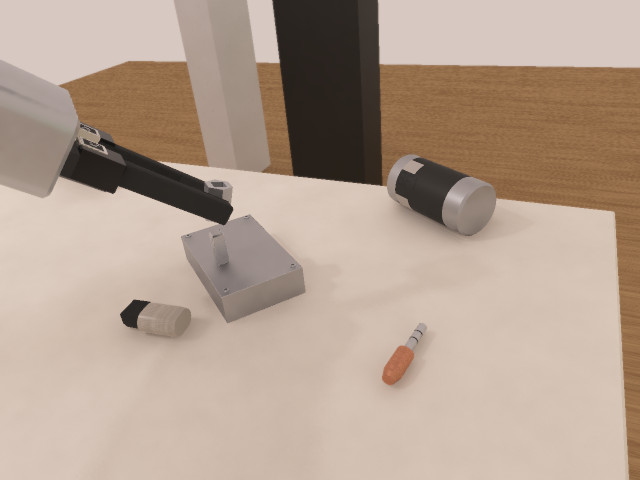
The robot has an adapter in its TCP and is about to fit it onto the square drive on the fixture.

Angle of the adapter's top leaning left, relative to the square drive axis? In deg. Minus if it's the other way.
-15

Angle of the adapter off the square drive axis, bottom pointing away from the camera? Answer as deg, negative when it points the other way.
-2

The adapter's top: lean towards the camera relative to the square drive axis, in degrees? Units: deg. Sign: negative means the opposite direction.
-2

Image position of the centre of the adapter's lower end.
(215, 217)

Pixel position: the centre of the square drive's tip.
(215, 232)

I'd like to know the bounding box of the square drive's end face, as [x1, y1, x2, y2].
[209, 228, 222, 236]

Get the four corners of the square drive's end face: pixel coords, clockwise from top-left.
(209, 232), (219, 228), (222, 233), (212, 236)

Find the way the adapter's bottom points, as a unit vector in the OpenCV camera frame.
[-0.17, 0.89, 0.43]

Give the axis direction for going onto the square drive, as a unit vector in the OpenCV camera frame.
[0.09, 0.85, 0.52]

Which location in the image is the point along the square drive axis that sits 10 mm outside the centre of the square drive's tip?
(213, 221)

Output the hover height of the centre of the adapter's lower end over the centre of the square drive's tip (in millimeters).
11.8

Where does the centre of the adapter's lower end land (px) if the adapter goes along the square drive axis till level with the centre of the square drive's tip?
(218, 230)

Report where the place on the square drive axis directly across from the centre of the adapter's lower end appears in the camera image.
(212, 219)

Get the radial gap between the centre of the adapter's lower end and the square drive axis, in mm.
2.9
